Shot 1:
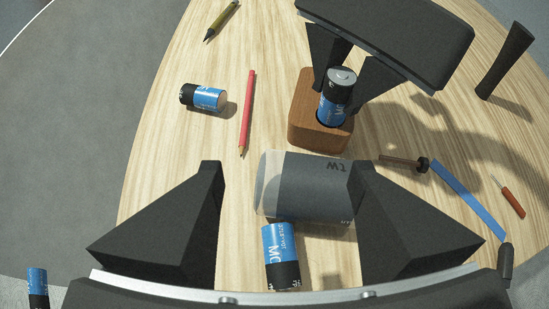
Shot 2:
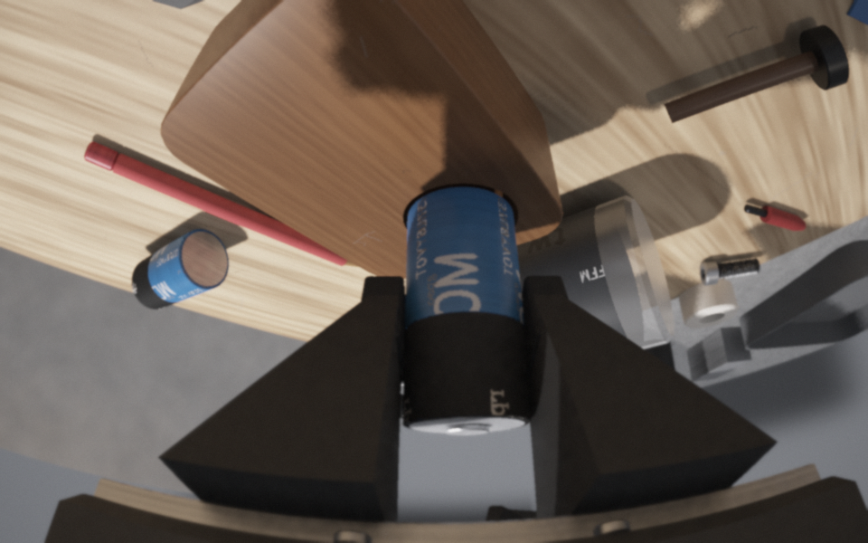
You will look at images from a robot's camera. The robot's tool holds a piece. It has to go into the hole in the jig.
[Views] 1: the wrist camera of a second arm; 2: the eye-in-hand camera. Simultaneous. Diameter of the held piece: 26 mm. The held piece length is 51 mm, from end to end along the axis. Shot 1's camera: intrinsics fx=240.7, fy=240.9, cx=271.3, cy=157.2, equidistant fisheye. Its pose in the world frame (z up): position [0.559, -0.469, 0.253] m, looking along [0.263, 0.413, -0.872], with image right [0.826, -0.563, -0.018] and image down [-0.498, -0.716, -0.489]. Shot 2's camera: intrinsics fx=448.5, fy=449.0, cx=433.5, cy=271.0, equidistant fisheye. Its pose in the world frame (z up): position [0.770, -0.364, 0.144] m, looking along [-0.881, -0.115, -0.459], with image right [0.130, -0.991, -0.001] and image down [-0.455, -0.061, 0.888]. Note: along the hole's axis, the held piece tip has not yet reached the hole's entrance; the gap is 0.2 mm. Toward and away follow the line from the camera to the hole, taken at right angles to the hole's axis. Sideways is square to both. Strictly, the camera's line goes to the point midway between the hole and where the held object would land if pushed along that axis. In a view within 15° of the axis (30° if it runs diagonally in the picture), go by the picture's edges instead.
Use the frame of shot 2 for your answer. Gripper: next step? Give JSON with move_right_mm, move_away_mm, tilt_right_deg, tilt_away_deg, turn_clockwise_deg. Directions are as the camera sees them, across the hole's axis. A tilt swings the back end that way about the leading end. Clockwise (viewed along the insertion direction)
{"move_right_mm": 0.1, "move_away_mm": 0.8, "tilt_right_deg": 0, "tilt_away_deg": 0, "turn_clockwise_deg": 0}
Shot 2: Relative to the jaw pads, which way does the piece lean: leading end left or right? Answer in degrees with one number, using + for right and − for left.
0
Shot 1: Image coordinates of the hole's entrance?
(330, 116)
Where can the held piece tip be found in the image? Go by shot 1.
(331, 115)
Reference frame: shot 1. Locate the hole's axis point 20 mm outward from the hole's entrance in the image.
(334, 101)
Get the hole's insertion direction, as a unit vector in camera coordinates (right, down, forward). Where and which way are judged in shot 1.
[0.02, 0.49, 0.87]
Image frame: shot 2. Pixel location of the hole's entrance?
(460, 219)
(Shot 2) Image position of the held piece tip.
(460, 218)
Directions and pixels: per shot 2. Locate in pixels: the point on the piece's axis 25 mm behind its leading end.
(463, 312)
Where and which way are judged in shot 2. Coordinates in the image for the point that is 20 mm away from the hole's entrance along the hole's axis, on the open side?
(463, 293)
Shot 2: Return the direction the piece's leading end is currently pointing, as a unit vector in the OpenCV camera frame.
[0.00, -0.89, 0.46]
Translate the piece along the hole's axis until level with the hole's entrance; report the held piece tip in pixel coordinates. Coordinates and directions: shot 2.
(460, 217)
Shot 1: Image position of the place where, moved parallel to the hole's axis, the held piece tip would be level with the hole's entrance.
(331, 115)
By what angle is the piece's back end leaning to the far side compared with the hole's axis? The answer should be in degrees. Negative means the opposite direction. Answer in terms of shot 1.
0
